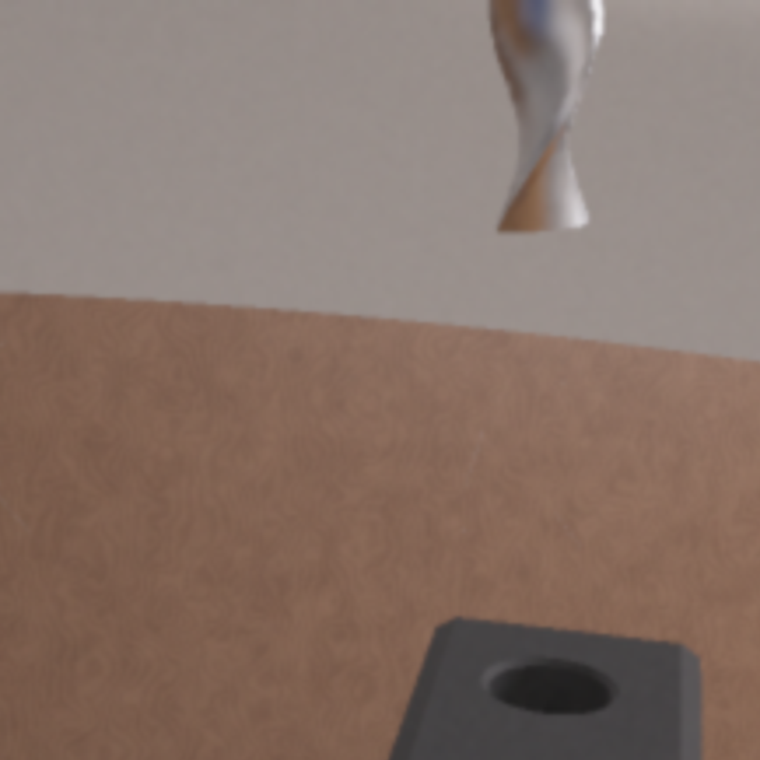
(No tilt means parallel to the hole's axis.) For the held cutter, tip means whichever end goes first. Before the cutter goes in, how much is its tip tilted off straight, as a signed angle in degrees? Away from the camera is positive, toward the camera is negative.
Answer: +4°

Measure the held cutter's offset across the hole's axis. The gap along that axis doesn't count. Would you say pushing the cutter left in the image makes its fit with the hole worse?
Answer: Yes

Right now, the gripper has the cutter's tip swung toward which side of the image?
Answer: Right

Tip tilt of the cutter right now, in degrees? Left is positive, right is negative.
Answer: -5°

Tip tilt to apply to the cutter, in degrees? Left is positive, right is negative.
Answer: +5°

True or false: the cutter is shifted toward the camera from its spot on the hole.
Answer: False

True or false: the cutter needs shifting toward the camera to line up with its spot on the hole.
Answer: True
